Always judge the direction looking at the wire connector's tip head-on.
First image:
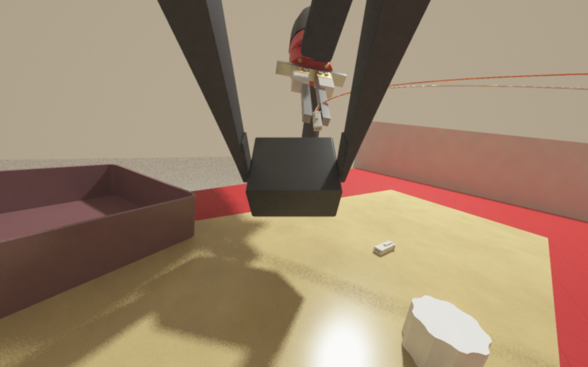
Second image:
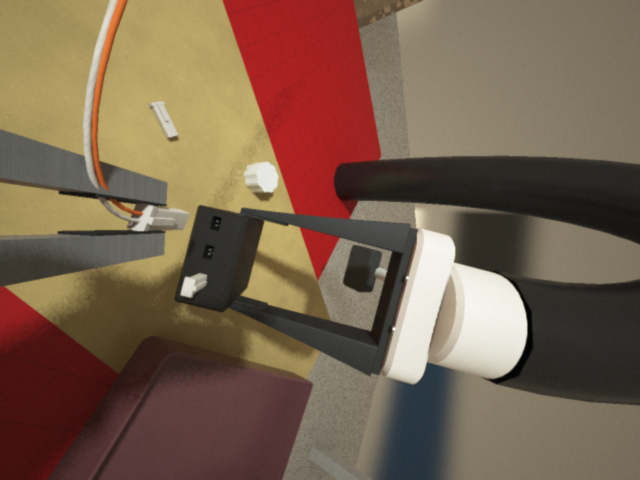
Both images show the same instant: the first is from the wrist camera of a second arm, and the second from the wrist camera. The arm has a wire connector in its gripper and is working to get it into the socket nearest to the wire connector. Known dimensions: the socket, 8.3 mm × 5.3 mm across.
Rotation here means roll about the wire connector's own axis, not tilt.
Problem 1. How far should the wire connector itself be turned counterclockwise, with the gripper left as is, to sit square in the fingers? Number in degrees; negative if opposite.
-19.0

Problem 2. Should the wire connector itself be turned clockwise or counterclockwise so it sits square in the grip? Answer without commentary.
Clockwise
